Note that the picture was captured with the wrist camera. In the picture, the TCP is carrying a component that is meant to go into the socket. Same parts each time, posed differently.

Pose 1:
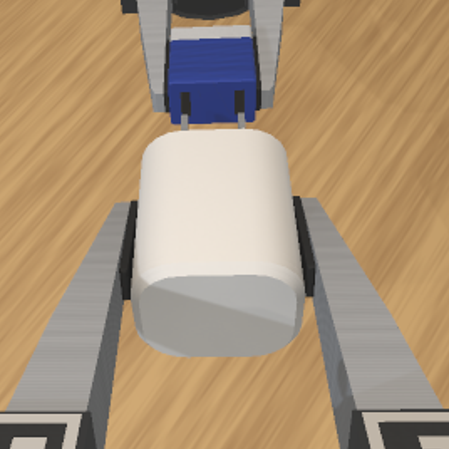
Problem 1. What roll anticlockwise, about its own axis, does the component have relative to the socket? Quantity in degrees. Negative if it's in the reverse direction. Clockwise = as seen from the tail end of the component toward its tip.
0

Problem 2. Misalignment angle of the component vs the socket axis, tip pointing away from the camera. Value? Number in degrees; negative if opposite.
0

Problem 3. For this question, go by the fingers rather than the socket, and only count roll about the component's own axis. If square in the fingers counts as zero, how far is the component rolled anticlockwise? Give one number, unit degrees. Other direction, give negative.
0
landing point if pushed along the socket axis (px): (212,103)
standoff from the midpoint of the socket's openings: 7.8 mm

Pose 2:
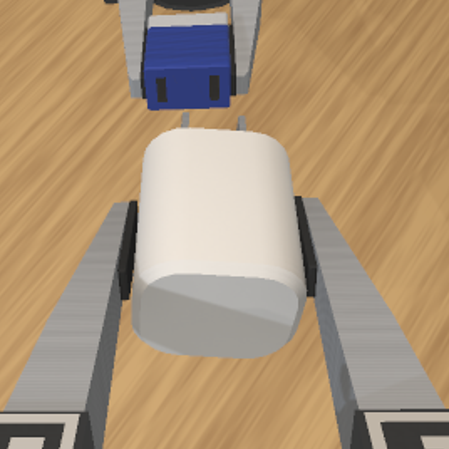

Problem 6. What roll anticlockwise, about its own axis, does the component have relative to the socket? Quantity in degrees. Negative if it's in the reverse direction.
-7

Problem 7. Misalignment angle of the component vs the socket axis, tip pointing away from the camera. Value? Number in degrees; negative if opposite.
0

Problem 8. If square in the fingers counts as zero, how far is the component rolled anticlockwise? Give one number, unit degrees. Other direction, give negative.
-7
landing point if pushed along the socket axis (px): (211,92)
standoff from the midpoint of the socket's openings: 12.3 mm

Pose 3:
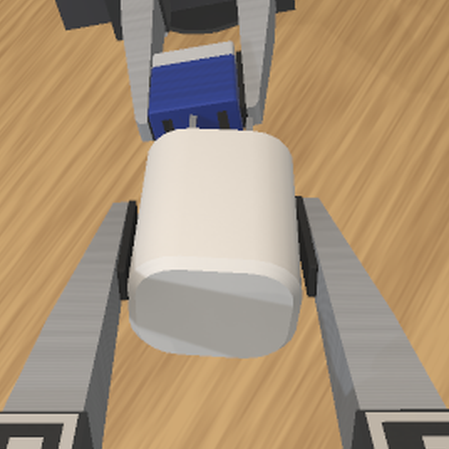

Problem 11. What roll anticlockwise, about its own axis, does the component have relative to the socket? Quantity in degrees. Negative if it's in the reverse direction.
-12

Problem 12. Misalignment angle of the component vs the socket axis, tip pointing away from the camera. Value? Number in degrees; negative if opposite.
1

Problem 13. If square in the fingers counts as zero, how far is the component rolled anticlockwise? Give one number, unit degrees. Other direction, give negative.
-3
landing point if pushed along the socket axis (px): (220,125)
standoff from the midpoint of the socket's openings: 0.5 mm

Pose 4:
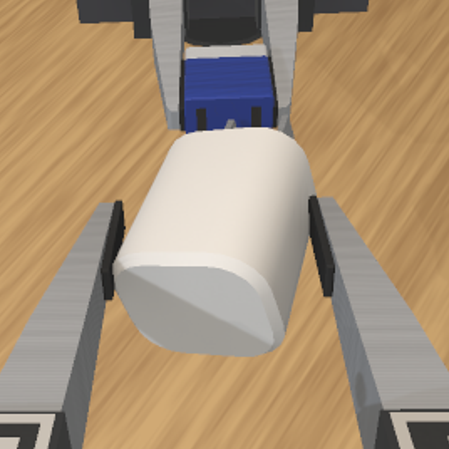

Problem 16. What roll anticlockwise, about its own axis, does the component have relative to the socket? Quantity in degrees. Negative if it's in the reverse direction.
15

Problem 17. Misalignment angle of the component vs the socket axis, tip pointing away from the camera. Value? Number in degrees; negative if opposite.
-1

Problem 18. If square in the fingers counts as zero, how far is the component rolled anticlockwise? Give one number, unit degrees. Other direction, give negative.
15
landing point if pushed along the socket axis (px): (260,116)
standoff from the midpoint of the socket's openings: 4.5 mm

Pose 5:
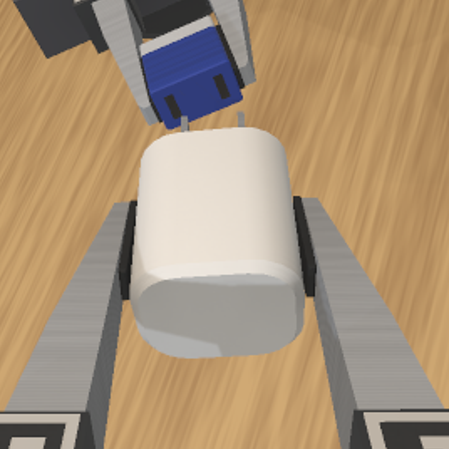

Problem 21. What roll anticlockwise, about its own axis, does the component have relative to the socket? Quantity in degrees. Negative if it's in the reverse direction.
-14

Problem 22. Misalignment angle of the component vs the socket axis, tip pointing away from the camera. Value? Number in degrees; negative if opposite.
-1

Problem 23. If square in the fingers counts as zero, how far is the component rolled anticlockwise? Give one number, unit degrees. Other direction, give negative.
4
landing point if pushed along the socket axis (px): (203,93)
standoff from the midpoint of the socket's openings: 13.1 mm

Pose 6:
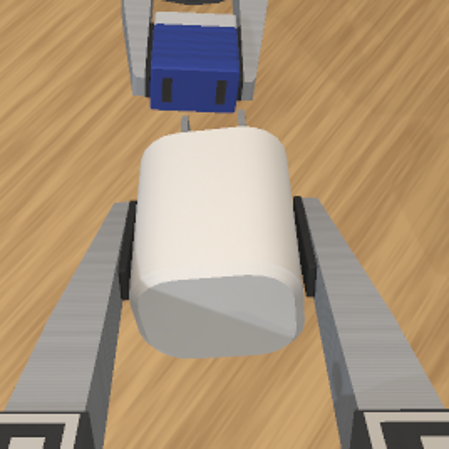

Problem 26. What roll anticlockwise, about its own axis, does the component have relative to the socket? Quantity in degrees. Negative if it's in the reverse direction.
11

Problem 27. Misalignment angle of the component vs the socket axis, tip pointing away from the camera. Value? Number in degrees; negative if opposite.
1

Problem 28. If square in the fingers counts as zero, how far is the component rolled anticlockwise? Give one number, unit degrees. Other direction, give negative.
6
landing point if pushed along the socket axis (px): (213,99)
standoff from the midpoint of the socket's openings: 8.3 mm

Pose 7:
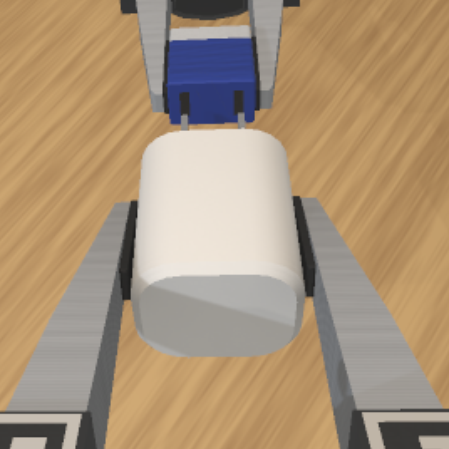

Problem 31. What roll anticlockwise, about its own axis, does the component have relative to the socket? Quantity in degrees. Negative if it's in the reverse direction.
0

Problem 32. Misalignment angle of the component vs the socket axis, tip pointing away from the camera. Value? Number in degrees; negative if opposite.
0

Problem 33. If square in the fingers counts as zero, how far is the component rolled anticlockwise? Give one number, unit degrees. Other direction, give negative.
0
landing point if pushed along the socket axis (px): (212,104)
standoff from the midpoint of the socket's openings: 7.6 mm

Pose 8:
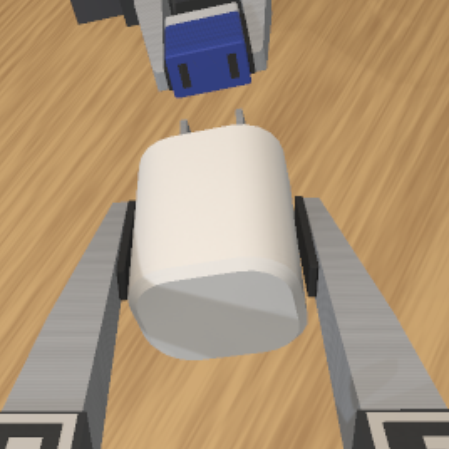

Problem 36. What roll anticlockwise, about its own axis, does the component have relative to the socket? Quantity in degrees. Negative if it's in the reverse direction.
2

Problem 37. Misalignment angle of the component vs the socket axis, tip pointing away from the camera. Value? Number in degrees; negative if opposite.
-6

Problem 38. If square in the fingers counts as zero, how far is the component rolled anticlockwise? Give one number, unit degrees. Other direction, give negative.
12
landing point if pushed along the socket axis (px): (208,69)
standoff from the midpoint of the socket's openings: 25.7 mm
